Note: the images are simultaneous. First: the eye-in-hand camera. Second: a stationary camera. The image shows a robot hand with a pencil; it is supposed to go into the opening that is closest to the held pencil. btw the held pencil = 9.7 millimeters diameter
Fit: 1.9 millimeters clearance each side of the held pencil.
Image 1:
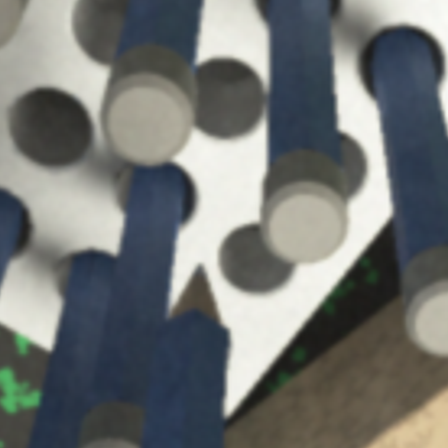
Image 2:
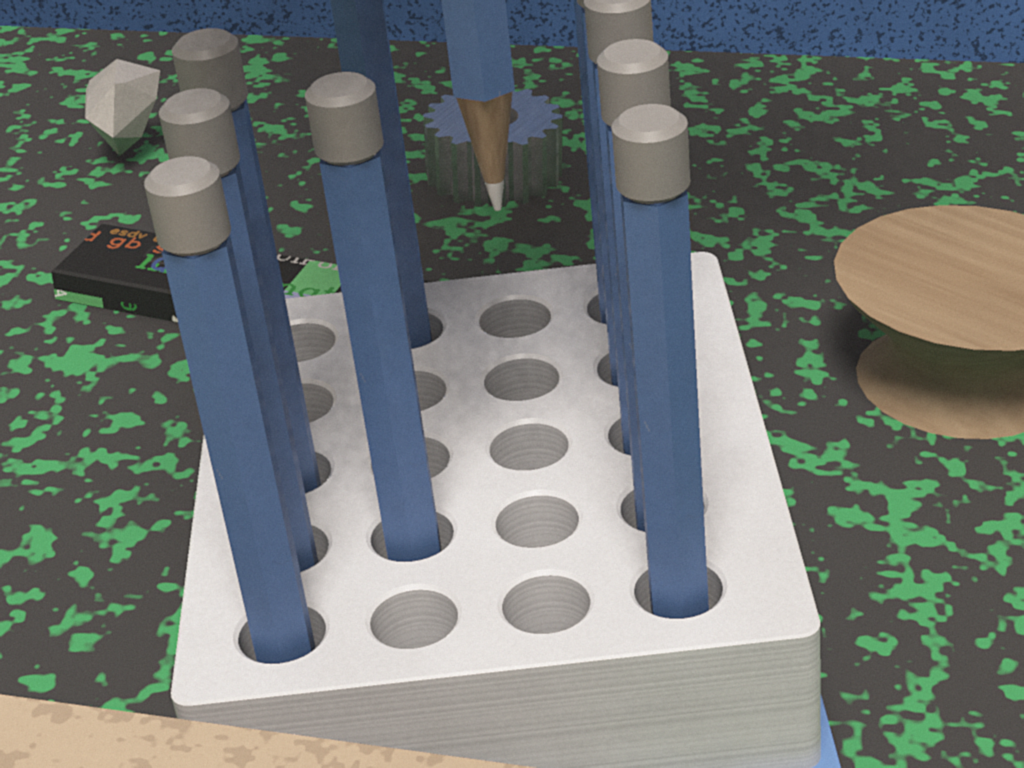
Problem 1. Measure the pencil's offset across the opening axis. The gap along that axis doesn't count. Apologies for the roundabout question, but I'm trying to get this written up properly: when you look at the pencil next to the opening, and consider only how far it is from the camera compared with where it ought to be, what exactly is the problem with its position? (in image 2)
It's too far from the camera
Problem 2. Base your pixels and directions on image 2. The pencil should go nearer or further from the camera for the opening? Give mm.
Nearer, 1.1 mm.
